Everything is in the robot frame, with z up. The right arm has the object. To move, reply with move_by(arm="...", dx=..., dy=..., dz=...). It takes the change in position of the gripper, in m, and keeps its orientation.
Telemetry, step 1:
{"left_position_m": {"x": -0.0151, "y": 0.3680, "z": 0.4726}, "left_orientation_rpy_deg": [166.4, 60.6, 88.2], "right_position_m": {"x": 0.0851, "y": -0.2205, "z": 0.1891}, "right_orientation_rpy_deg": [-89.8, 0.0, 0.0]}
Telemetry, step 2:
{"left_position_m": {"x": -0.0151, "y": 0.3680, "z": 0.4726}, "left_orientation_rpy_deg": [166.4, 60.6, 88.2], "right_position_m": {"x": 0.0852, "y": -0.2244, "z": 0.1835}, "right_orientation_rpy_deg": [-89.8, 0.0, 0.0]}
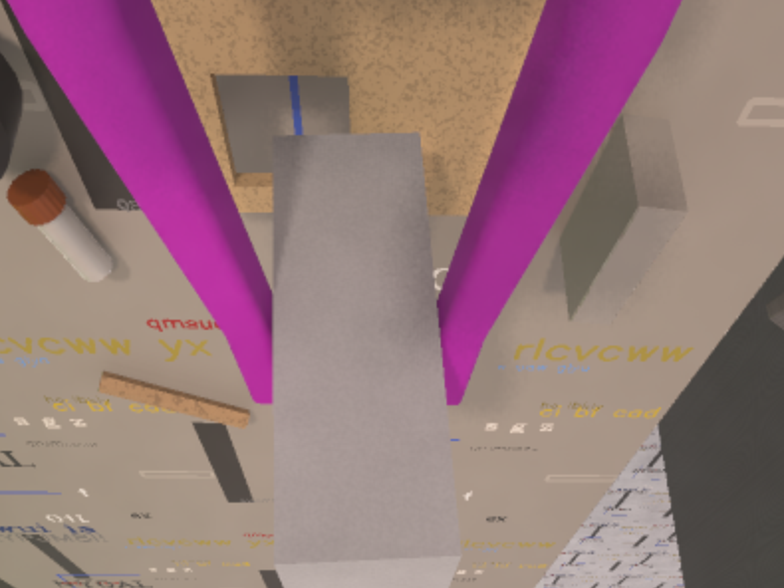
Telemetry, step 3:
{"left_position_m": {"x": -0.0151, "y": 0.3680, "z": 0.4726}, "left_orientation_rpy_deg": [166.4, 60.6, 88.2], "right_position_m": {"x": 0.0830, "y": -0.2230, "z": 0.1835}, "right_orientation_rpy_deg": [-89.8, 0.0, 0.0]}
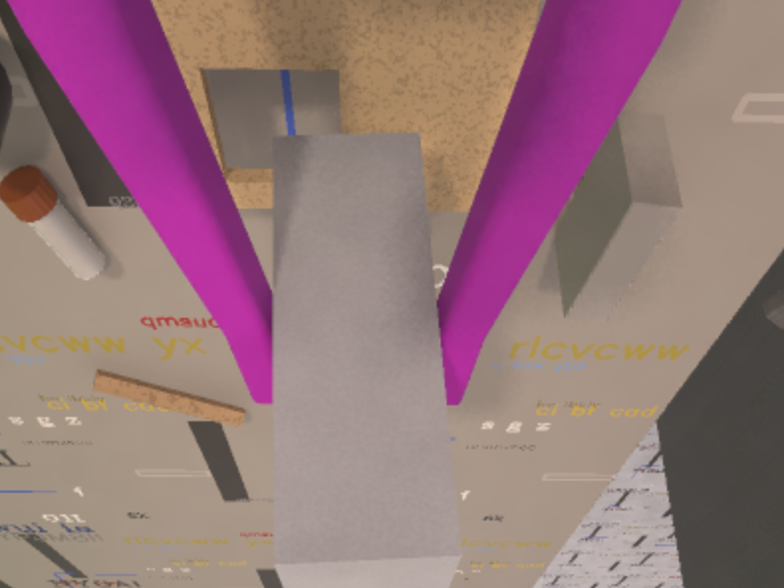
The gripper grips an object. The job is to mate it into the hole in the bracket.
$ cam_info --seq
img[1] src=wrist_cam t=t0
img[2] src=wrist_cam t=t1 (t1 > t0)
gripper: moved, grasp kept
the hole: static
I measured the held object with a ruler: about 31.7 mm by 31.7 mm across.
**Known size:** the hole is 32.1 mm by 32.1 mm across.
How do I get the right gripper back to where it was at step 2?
move_by(arm="right", dx=0.0022, dy=-0.0014, dz=0.0000)

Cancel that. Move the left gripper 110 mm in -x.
move_by(arm="left", dx=-0.1100, dy=0.0000, dz=0.0000)
